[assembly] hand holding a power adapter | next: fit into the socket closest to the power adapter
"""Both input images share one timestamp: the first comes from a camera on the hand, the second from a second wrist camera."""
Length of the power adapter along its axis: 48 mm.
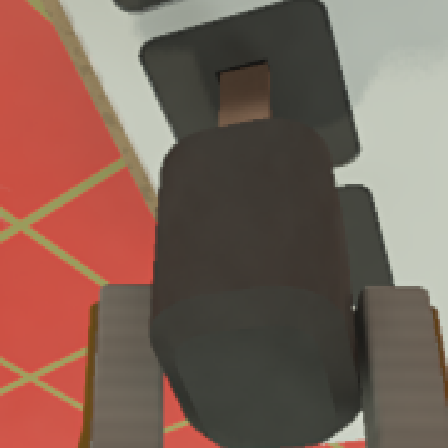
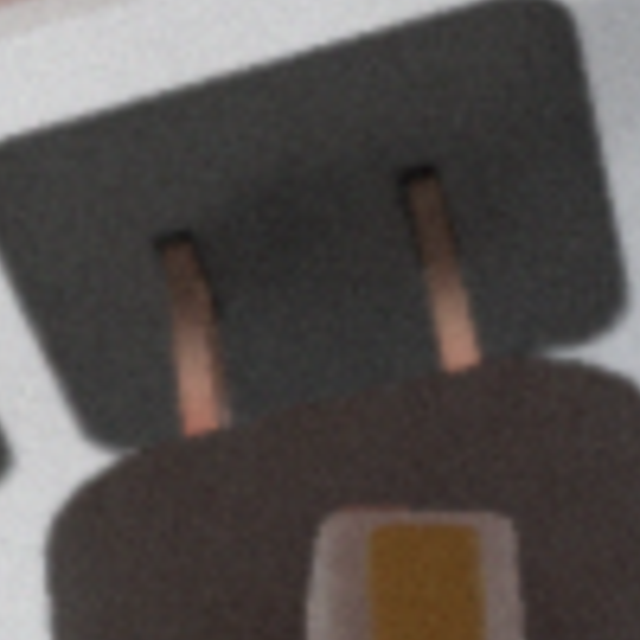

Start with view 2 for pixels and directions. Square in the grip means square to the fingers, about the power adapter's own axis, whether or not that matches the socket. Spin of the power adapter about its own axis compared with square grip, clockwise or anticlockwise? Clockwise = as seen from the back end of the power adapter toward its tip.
Anticlockwise
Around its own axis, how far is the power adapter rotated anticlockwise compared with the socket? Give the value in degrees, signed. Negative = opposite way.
-3.2
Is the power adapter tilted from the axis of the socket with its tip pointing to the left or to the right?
Left
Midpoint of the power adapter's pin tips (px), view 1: [254, 107]
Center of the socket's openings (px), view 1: [254, 106]
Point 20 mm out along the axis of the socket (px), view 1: [258, 214]
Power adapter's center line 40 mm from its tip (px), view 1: [258, 338]
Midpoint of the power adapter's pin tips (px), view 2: [309, 253]
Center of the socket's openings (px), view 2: [305, 247]
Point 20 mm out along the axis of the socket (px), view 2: [336, 543]
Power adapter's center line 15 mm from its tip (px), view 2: [346, 467]
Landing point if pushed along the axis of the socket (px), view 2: [308, 246]
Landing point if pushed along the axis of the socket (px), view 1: [254, 105]
